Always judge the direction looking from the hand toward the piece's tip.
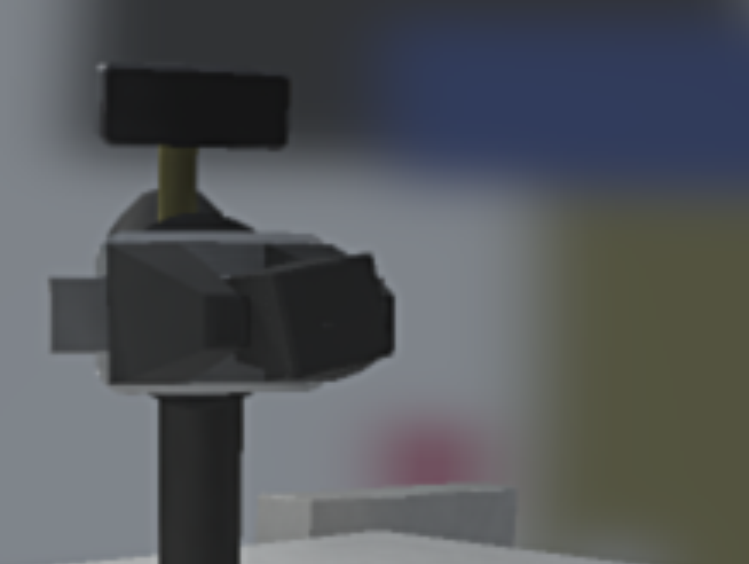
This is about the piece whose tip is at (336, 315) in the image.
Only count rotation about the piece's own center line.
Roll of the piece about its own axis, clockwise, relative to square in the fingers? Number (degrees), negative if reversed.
12.7
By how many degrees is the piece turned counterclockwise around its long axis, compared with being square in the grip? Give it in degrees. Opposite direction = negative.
-12.7
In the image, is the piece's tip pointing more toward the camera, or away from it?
toward
